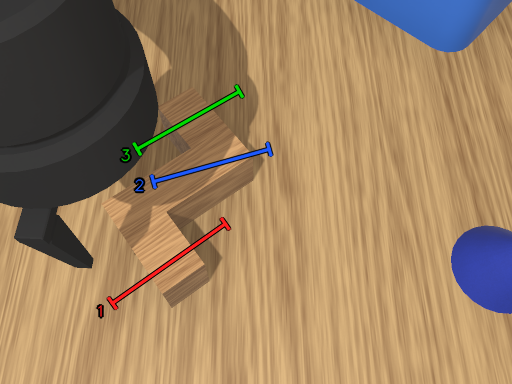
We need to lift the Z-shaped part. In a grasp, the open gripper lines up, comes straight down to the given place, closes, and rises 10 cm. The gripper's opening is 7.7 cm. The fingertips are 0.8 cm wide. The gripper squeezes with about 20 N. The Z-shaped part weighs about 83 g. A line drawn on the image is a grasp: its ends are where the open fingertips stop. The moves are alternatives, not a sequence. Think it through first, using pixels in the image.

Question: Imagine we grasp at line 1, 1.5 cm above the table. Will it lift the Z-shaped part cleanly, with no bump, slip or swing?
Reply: Open fingertips: (112, 303) and (225, 223)
Way in: clear.
The fingers overlap it by 1.6 cm from their tips.
Width at the pads: 2.6 cm
Once gripped, the pads press on it head-on.
Weight: about 83 g
Center of mass: (182, 191), 4.5 cm horizontally from the middle of where it's gripped
The pads can hold that.
Answer: Yes

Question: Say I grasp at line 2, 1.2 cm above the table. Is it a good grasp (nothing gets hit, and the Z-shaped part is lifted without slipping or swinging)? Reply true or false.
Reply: Open fingertips: (153, 181) and (269, 149)
Way in: clear.
The fingers overlap it by 2.0 cm from their tips.
Width at the pads: 3.4 cm
Once gripped, the pads press on it about 20° from head-on.
Weight: about 83 g
Center of mass: (182, 191), 2.0 cm horizontally from the middle of where it's gripped
The pads can hold that.
Answer: true
